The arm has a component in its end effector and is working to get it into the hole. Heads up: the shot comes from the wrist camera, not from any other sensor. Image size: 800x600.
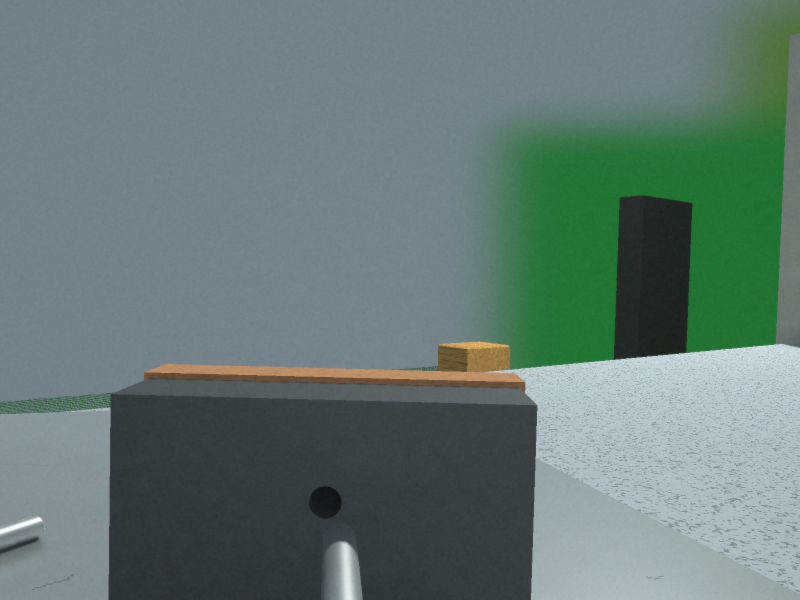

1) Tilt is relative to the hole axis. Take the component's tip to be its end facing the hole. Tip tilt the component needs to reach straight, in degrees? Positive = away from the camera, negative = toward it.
-2°

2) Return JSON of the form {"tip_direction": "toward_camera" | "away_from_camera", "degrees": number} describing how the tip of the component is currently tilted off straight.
{"tip_direction": "away_from_camera", "degrees": 2}

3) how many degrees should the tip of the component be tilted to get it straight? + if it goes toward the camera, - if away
+2°

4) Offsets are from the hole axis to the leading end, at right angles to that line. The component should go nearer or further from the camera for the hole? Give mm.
Nearer, 3.0 mm.

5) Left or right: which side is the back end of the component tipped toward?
Right

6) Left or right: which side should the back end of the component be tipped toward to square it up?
Left

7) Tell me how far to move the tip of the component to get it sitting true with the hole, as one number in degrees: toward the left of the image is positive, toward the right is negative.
-6°

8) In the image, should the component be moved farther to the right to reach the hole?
No

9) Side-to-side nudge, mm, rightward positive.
-4.6 mm
